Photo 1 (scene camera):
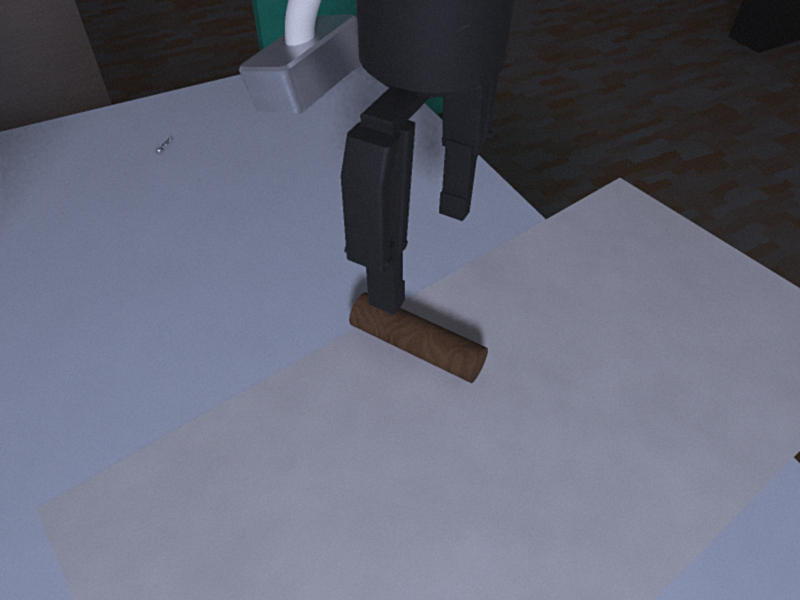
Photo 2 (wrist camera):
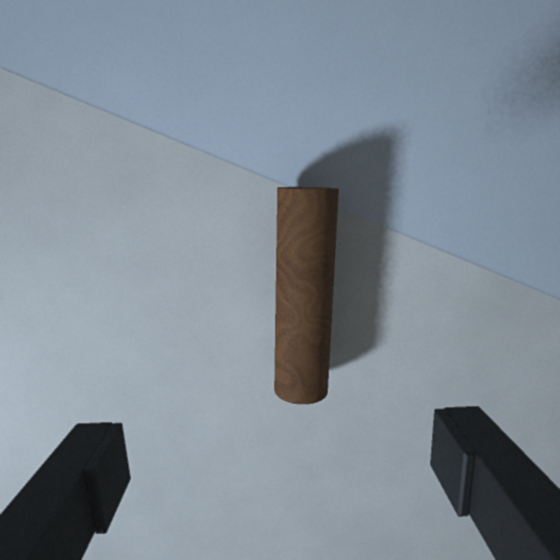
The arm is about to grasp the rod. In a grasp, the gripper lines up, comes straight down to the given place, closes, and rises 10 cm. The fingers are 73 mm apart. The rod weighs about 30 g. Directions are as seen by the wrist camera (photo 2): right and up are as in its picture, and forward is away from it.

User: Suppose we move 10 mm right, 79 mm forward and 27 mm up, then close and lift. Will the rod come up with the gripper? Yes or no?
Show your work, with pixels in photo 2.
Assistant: Open fingertips: (219, 310) and (386, 303)
Their height above the table: 22 mm
Way in: clear.
The fingers overlap it by 4 mm from their tips.
They meet a corner or a slope.
That's too steep for friction to hold.
Answer: No

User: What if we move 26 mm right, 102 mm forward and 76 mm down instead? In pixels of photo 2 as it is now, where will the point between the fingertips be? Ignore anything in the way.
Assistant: (332, 514)

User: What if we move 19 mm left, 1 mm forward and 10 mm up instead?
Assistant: (202, 400)
